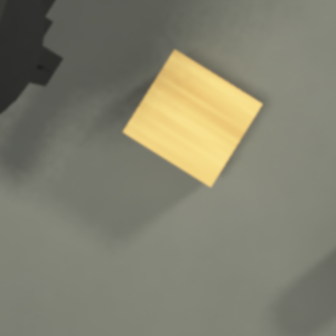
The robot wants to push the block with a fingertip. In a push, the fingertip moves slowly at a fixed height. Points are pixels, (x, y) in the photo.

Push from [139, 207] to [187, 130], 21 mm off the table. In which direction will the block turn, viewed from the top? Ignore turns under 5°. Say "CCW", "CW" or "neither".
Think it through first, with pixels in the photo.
In the photo, it goes mostly up.
The center of mass is at [194, 118].
The push's line passes through the center of mass.
Pushing up, through the center of mass, slides it with almost no turn.
Answer: neither
